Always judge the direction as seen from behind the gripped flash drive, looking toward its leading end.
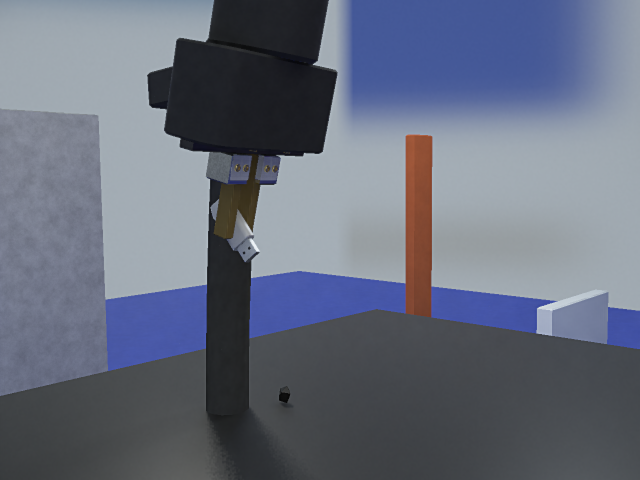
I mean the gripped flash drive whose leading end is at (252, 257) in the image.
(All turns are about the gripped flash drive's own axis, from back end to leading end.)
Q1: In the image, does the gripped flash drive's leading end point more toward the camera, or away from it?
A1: toward
